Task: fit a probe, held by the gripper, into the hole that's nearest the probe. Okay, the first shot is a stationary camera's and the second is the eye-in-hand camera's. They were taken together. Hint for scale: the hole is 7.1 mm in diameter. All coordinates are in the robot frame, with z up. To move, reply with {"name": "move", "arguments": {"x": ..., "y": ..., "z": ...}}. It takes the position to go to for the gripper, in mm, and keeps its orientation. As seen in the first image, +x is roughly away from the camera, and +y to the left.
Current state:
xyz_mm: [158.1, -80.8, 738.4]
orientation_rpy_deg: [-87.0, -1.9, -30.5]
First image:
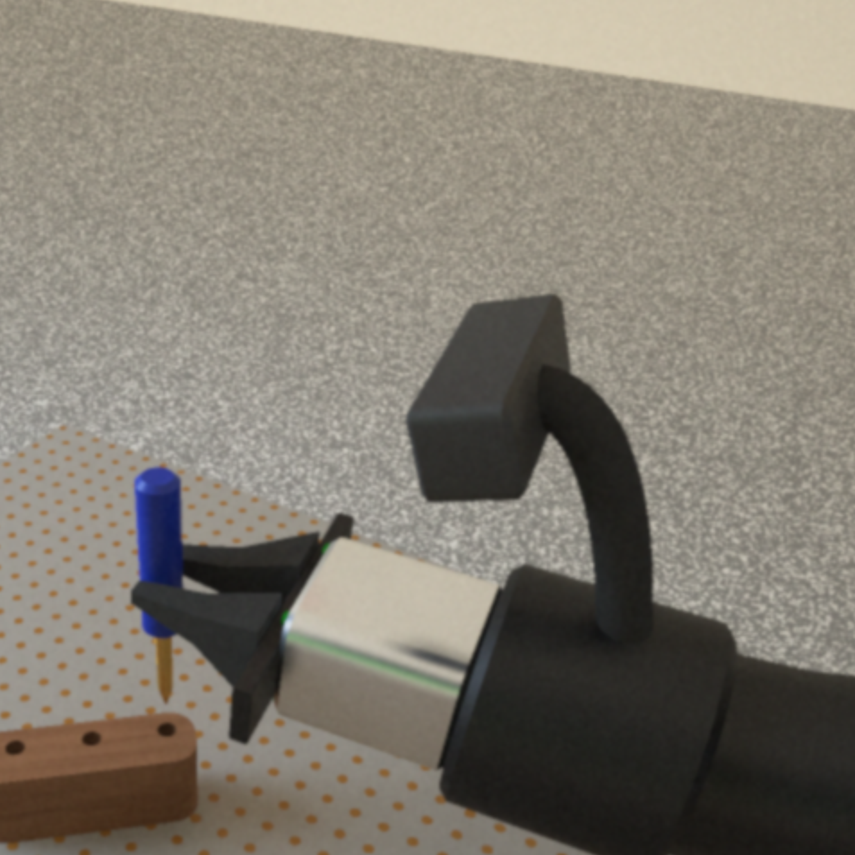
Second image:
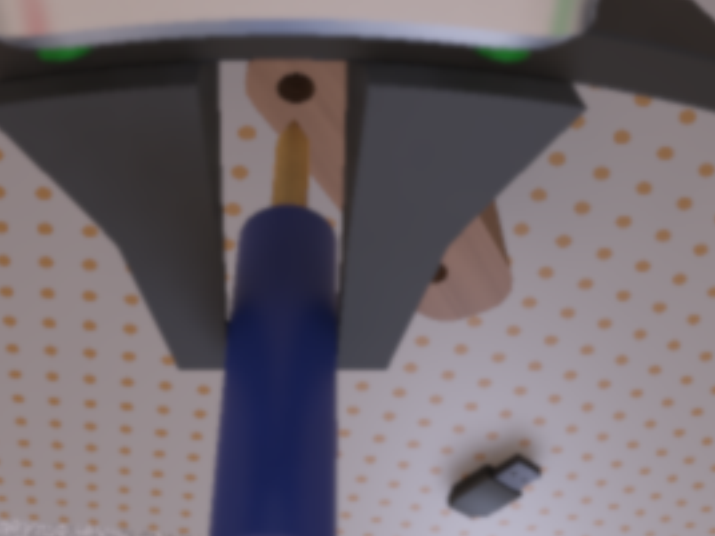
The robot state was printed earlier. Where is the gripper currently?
[158.1, -80.8, 738.4]

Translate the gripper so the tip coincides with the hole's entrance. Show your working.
Now at [158.1, -80.8, 738.4]
Move by [0.0, 0.0, -13.3]
x: 158.1 + 0.0 = 158.1
y: -80.8 + 0.0 = -80.8
z: 738.4 - 13.3 = 725.1
So: {"name": "move", "arguments": {"x": 158.1, "y": -80.8, "z": 725.1}}

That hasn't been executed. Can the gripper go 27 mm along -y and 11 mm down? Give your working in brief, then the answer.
Now at [158.1, -80.8, 738.4]
Move by [0.0, -27.0, -11.0]
x: 158.1 + 0.0 = 158.1
y: -80.8 - 27.0 = -107.8
z: 738.4 - 11.0 = 727.4
So: {"name": "move", "arguments": {"x": 158.1, "y": -107.8, "z": 727.4}}
